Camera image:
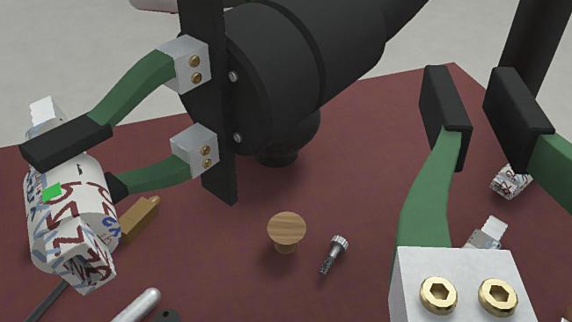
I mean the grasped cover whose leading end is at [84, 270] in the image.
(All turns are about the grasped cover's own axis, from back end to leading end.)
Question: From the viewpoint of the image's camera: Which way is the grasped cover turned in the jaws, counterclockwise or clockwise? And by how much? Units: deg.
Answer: 14° counterclockwise

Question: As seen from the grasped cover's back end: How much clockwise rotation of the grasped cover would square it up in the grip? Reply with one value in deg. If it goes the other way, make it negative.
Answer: -14

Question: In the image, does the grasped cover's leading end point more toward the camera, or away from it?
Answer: Toward
